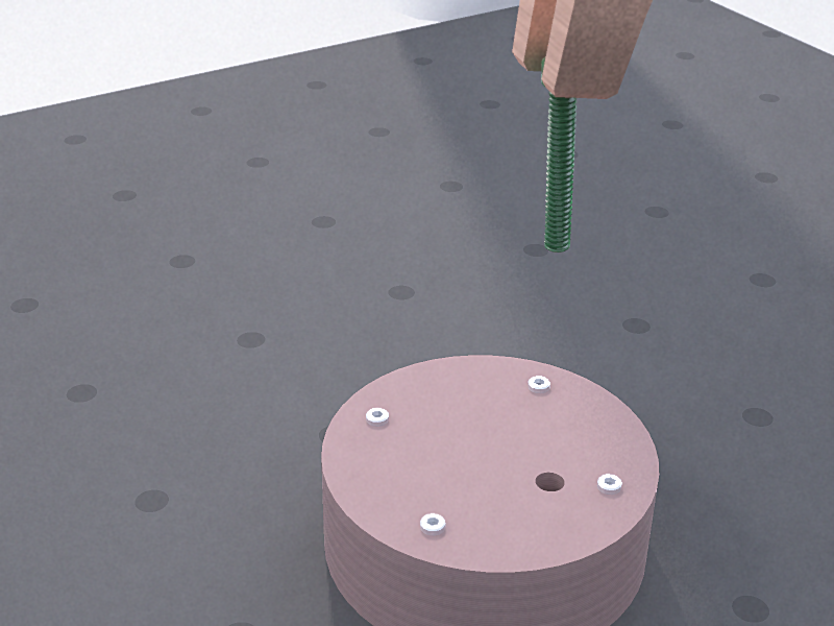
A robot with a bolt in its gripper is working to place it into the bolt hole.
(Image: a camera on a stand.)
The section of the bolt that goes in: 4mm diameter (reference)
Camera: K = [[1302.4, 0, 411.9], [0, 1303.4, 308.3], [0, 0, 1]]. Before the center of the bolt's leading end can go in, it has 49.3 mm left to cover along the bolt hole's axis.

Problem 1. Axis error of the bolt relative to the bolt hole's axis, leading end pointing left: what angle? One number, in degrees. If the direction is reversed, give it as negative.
-2.1

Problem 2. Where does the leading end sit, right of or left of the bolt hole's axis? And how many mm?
left, 2.1 mm

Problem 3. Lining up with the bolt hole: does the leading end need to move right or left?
right

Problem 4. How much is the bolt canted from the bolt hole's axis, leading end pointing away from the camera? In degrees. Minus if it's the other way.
3.4

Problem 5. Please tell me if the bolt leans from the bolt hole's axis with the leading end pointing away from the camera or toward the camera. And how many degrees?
away, 3.4°

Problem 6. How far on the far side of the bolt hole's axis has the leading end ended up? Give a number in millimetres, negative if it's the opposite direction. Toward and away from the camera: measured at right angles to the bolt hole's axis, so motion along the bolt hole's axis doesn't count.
-3.9
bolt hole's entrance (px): (549, 481)
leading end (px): (557, 245)
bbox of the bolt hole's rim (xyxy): [535, 472, 564, 491]
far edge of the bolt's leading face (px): (557, 238)
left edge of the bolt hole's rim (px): (535, 480)
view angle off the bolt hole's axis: 49.6°
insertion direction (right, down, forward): [-0.01, 0.84, 0.55]
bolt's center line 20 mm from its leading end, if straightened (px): (567, 123)
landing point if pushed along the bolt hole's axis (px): (536, 495)
